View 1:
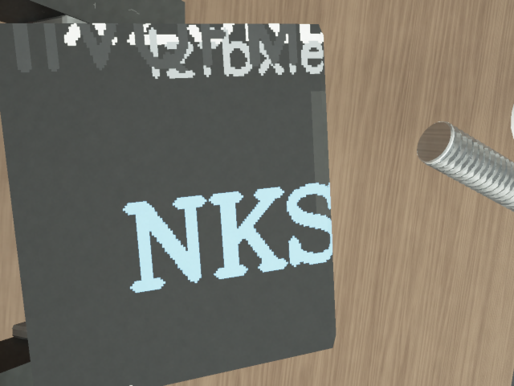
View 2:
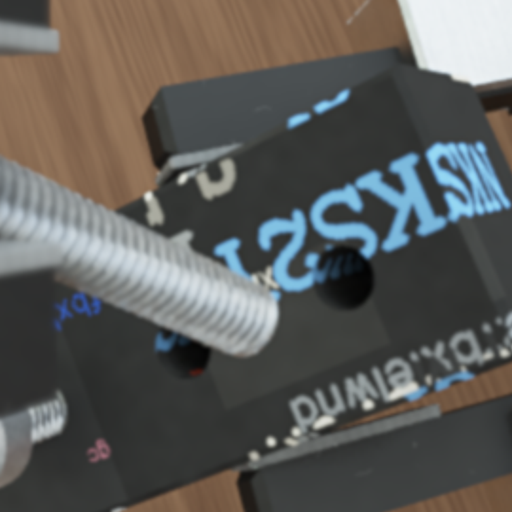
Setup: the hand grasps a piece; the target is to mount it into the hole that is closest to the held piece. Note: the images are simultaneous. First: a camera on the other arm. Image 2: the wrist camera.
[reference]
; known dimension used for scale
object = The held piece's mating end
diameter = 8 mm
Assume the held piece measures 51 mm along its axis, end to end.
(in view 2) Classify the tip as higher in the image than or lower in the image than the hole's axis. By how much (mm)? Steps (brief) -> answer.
Tip at (249, 321), hole at (343, 278)
Gap along the axis ≈ 28.2 mm
Pushed straight in, it lands at (343, 290)
Its miss has a component of 11.9 px down in the image
Scale that way ≈ 8.0 px/mm
Offset = 11.9 / 8.0 = 1.5 mm
Answer: lower, 1.5 mm
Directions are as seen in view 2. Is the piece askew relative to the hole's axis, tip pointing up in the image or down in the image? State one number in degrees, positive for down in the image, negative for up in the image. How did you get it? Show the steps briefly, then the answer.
Tip at (249, 321)
30 mm back along its center line: (37, 223)
If it were straight, that would be at (94, 371)
The difference has a component of 161.2 px up in the image
At about 11.86 px/mm, that's 161.2 / 11.86 = 13.6 mm
Its tail end leans asin(13.6 / 30) = 27° that way, so its tip points down in the image
Answer: 27
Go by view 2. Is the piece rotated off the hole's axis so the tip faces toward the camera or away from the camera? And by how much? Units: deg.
toward, 8°
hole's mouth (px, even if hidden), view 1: (279, 164)
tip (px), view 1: (433, 141)
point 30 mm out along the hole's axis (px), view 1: (444, 149)
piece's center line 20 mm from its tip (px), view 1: (508, 184)
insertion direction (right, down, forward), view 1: [-0.94, 0.10, -0.31]
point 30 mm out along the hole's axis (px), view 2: (240, 308)
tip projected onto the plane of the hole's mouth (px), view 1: (277, 154)
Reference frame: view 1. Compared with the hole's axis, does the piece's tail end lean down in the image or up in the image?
down
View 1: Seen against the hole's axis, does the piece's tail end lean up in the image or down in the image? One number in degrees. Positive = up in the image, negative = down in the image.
-27
